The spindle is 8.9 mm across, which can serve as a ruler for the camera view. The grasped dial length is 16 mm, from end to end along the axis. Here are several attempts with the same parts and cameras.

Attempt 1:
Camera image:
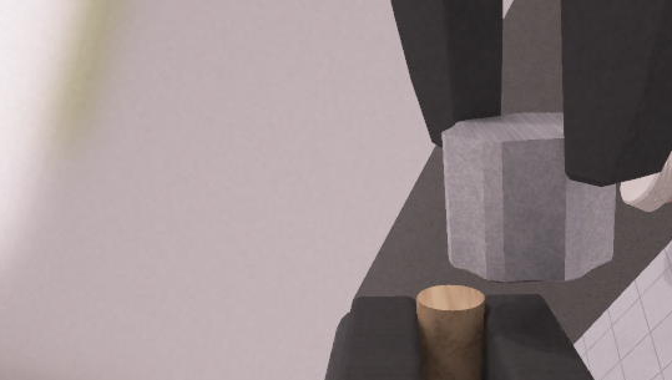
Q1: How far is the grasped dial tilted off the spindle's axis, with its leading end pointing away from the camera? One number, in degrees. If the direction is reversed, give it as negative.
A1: 1
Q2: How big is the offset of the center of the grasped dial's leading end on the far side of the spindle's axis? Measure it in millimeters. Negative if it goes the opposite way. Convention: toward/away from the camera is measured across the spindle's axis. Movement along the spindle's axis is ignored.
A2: -2.7
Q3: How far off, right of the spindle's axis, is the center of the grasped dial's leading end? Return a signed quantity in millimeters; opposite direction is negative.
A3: 9.7
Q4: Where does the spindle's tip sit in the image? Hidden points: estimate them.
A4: [450, 297]
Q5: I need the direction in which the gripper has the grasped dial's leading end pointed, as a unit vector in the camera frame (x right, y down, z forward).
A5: [0.07, 0.92, 0.39]

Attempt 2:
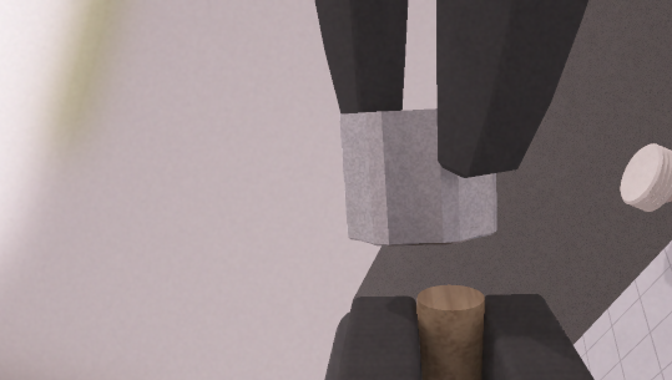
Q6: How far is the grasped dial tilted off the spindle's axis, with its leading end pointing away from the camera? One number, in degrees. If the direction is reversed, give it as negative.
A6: -8
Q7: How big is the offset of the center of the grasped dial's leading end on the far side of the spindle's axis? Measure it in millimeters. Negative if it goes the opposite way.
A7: 3.5
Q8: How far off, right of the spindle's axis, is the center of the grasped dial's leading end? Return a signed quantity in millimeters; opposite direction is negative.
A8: -3.8
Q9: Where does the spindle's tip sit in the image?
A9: [450, 297]
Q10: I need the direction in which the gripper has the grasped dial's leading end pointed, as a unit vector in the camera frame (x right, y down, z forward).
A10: [0.05, 0.96, 0.26]

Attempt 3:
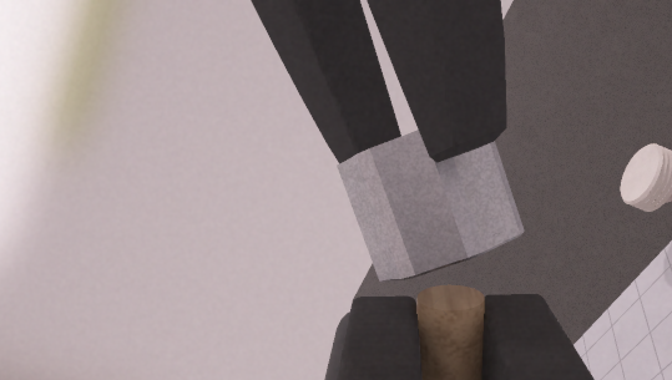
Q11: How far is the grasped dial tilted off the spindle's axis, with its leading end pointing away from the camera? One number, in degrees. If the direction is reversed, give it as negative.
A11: -12
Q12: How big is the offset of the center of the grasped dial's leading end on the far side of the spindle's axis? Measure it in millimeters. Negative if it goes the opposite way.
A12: 0.0
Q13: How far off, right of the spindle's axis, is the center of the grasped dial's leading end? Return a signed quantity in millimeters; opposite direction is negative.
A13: 0.1
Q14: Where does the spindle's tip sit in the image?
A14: [450, 297]
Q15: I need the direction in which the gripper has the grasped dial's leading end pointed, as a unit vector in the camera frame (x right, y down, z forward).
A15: [0.34, 0.93, 0.15]

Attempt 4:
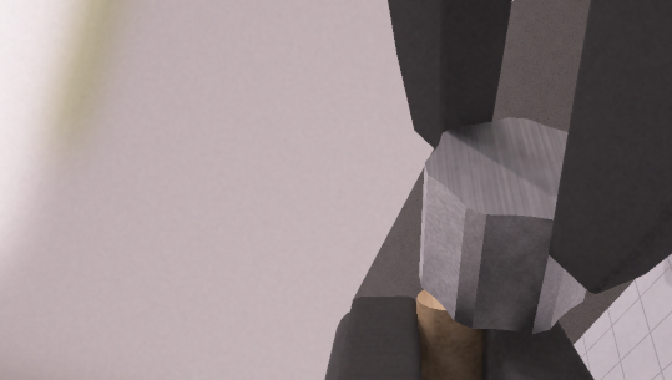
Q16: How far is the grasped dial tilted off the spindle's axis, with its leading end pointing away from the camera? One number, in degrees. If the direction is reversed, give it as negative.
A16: 20
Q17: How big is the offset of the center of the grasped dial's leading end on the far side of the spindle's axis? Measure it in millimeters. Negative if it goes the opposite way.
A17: -6.4
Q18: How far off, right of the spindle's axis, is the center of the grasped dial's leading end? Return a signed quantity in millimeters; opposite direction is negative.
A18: 6.3
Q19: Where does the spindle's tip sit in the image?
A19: [450, 297]
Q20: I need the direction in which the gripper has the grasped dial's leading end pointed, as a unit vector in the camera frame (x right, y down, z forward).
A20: [-0.03, 0.73, 0.69]

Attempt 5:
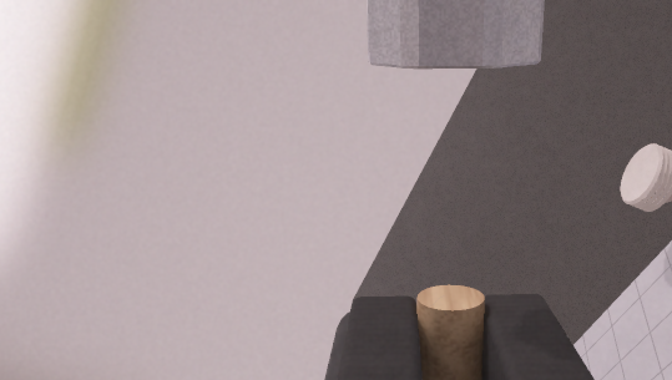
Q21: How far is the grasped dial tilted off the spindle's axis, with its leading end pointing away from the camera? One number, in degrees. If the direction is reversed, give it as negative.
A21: 0
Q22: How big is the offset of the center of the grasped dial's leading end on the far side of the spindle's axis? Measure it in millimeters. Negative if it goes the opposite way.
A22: 0.0
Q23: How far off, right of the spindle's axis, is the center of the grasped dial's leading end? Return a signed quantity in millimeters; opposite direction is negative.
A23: 0.0
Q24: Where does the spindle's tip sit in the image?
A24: [450, 297]
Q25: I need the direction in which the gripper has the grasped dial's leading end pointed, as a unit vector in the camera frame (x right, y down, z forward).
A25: [0.01, 0.92, 0.39]

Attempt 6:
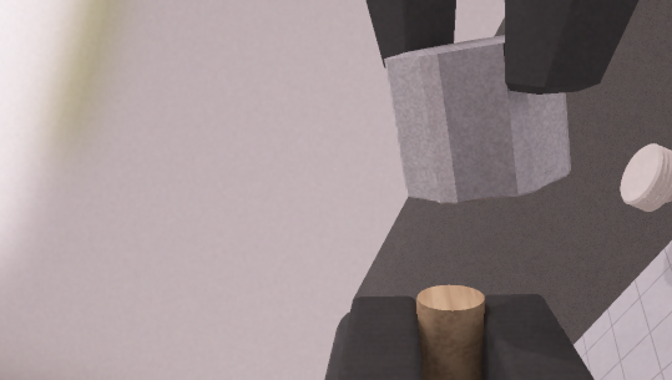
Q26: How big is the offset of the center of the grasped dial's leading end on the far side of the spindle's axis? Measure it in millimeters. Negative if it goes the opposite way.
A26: -1.3
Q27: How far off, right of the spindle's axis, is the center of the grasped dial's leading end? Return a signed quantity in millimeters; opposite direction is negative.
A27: 4.2
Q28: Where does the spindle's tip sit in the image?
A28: [450, 297]
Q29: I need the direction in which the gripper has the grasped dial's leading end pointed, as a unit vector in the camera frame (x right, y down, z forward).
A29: [0.16, 0.91, 0.38]

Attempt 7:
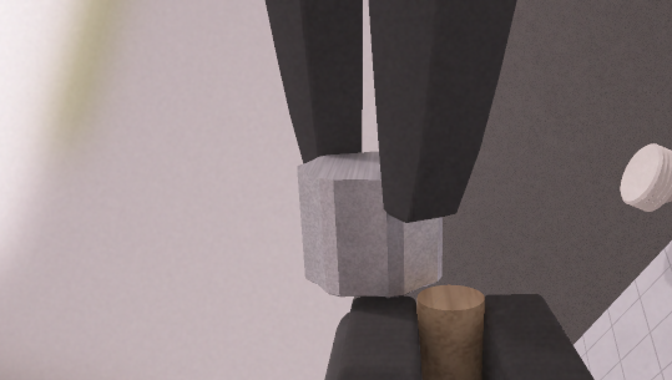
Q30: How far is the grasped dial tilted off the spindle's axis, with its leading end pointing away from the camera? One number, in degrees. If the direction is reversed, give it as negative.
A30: 0
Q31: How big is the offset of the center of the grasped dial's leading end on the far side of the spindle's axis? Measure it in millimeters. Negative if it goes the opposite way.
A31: 8.8
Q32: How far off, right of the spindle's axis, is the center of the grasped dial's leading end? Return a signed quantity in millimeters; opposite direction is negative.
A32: -10.5
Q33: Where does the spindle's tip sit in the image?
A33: [450, 297]
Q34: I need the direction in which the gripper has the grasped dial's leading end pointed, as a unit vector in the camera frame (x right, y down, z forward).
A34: [0.01, 0.92, 0.39]

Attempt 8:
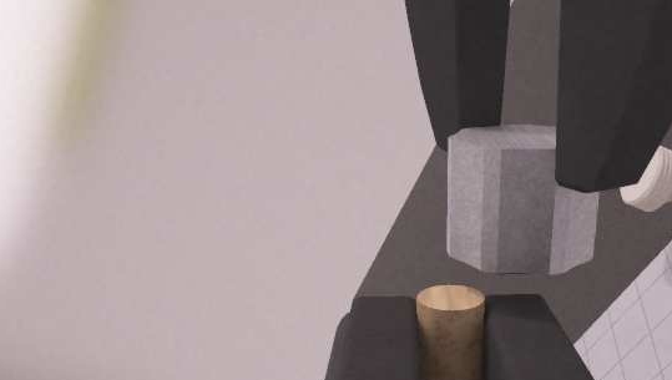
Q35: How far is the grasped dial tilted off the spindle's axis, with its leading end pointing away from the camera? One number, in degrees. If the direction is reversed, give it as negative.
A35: 0
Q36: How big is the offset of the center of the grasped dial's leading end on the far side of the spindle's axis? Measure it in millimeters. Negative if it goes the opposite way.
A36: 6.7
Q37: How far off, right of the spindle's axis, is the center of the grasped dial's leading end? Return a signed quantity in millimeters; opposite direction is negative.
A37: 8.9
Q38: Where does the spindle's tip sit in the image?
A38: [450, 297]
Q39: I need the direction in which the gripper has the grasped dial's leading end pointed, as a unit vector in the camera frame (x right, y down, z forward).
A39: [0.01, 0.92, 0.39]
